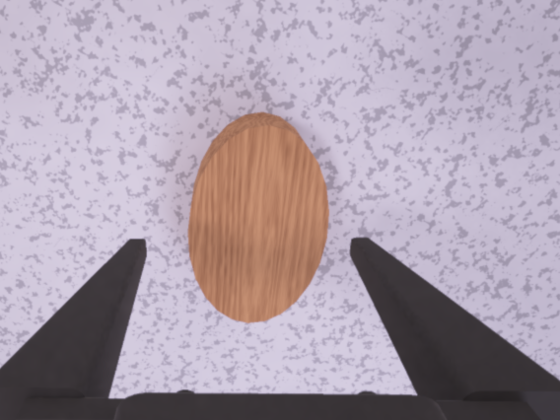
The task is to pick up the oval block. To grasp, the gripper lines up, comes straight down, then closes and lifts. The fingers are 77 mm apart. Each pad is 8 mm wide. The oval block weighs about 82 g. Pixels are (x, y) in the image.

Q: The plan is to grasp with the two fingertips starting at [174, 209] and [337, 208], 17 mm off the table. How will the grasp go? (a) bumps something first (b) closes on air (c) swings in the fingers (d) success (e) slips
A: d
